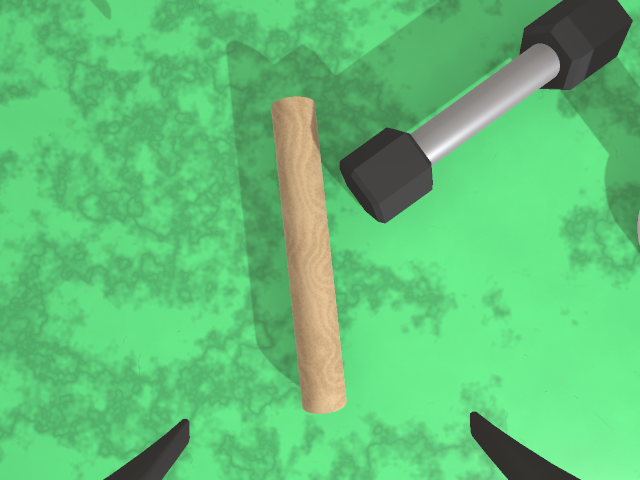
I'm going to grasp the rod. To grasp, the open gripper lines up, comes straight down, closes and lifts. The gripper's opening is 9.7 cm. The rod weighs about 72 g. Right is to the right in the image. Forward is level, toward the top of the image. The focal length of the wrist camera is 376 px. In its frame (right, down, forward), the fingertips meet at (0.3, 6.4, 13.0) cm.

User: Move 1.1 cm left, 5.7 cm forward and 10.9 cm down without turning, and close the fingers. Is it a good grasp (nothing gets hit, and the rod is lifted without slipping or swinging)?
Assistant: Yes

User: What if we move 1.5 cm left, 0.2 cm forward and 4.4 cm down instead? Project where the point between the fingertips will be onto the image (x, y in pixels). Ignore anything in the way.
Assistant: (295, 376)

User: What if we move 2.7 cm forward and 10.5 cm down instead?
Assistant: (326, 303)
